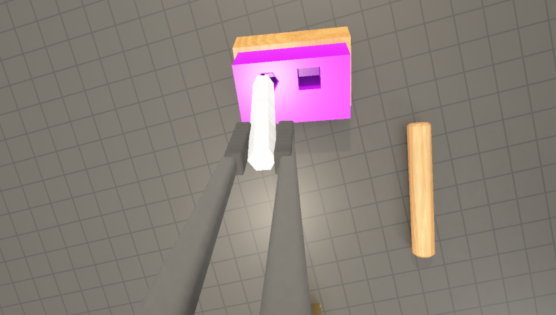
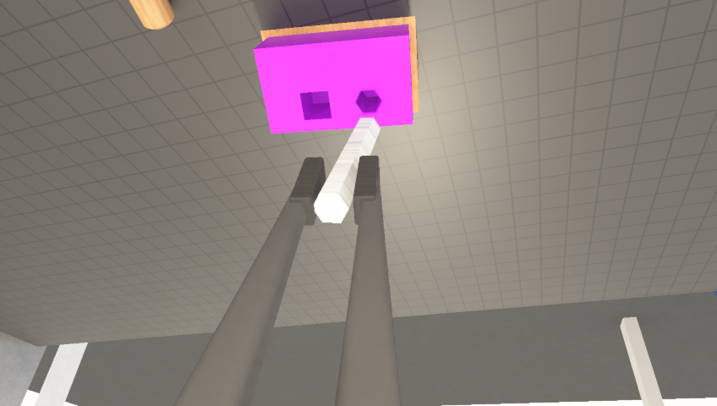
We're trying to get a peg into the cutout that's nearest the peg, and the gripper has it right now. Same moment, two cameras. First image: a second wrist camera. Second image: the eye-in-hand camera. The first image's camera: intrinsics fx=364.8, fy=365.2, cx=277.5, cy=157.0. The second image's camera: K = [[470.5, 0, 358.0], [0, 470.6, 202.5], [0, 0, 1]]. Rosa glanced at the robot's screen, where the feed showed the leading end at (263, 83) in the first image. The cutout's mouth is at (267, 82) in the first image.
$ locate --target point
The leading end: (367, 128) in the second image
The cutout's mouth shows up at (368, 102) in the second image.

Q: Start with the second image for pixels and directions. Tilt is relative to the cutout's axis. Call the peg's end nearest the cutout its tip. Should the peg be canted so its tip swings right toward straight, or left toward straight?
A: Left
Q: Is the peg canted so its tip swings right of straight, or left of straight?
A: Right
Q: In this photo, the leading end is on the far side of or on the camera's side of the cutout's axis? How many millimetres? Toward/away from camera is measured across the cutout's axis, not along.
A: Far side, 5 mm
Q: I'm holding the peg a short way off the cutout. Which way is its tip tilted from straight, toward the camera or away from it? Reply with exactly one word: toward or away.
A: away
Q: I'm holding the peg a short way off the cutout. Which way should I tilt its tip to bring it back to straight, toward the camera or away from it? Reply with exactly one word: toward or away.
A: toward
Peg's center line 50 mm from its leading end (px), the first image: (262, 135)
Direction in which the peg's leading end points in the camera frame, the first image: [-0.03, -0.57, 0.82]
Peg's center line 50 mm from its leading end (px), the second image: (342, 182)
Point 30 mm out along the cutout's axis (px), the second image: (362, 128)
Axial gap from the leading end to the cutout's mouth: 16 mm
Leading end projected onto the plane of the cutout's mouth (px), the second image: (370, 114)
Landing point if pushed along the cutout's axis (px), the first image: (265, 72)
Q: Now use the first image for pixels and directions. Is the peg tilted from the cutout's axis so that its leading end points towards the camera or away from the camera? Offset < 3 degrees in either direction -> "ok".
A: ok
